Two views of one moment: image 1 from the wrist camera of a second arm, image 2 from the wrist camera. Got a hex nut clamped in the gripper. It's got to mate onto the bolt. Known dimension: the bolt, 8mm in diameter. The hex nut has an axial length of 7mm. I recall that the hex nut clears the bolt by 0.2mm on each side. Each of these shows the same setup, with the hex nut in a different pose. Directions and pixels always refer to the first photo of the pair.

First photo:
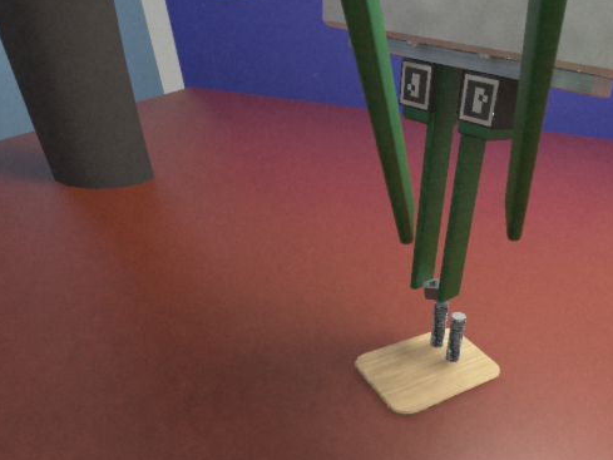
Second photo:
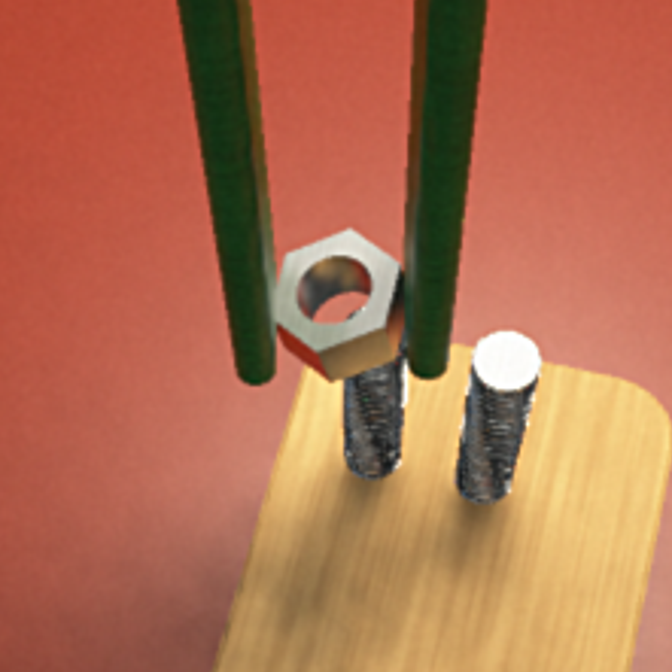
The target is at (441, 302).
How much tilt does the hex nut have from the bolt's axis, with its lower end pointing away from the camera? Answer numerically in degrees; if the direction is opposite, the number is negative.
-6

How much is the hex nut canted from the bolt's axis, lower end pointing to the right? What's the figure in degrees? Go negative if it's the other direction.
10

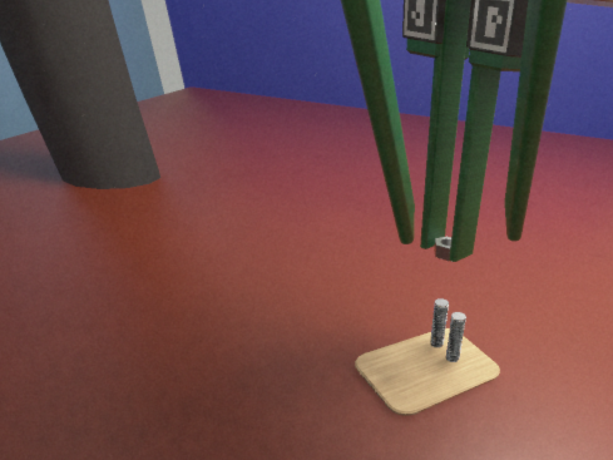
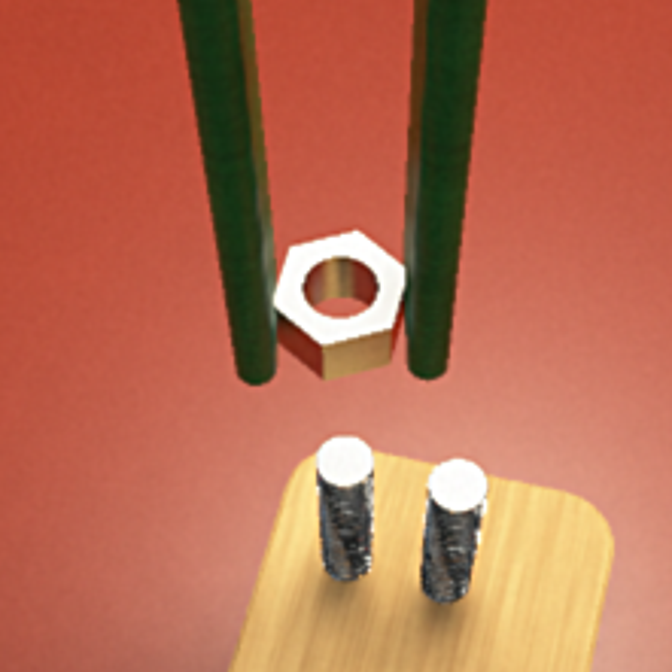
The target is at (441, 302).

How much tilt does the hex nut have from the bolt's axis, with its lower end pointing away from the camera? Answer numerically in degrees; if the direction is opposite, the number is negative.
0

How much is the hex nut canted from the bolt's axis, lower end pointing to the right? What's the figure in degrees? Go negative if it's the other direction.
0

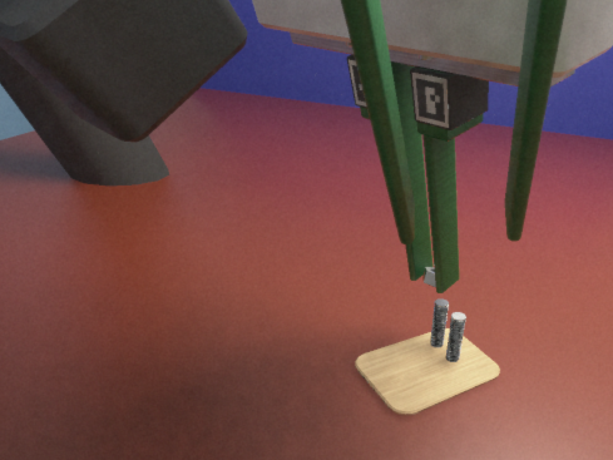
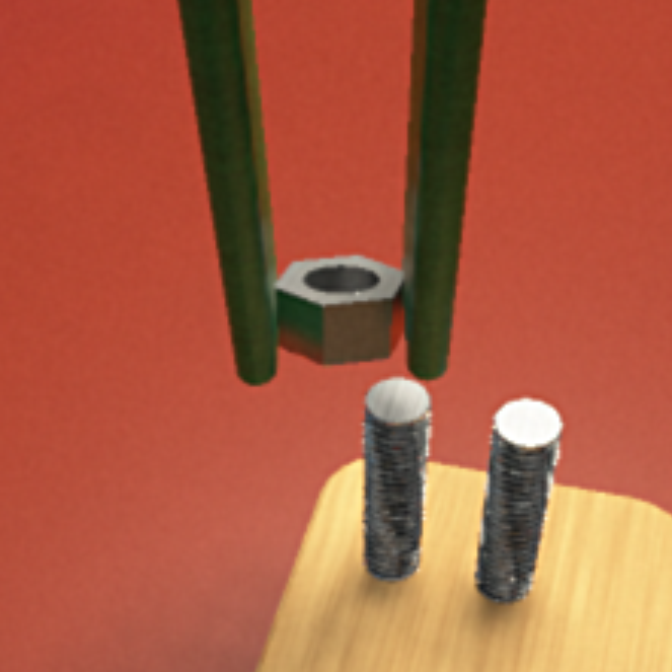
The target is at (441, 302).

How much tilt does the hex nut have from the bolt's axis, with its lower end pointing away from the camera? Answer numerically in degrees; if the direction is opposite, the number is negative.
-13

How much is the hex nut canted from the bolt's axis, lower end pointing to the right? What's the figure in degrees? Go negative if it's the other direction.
-10

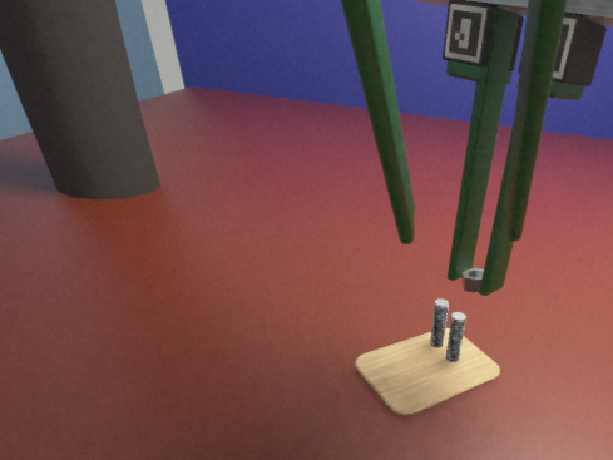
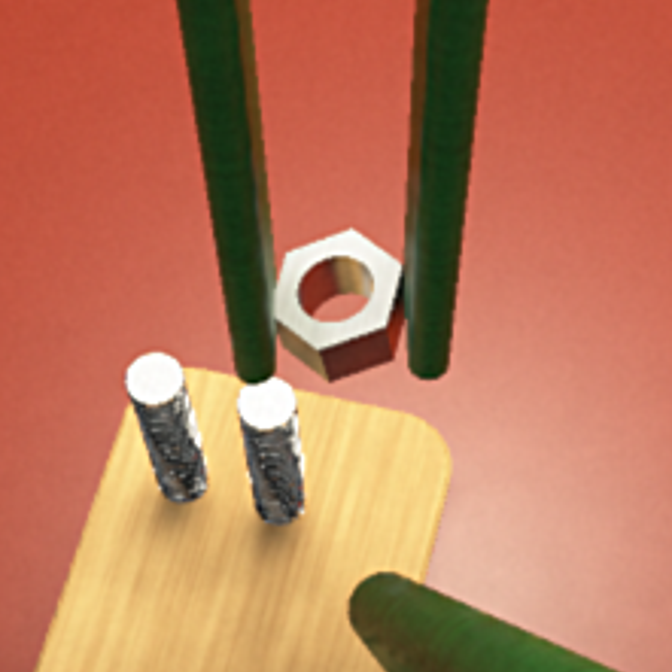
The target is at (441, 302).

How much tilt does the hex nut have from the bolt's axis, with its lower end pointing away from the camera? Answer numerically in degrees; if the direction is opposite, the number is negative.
-5

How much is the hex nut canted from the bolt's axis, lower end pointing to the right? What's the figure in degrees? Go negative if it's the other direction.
8

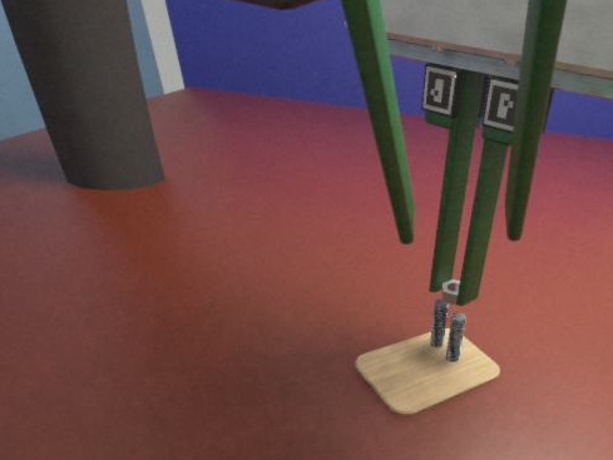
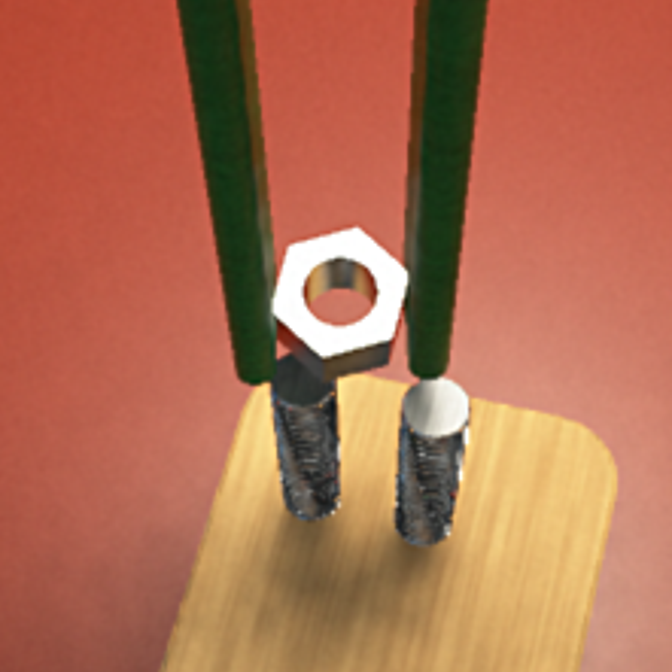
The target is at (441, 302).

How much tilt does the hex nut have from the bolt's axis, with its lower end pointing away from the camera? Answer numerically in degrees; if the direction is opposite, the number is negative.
6

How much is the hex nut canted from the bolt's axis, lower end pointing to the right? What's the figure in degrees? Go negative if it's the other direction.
4
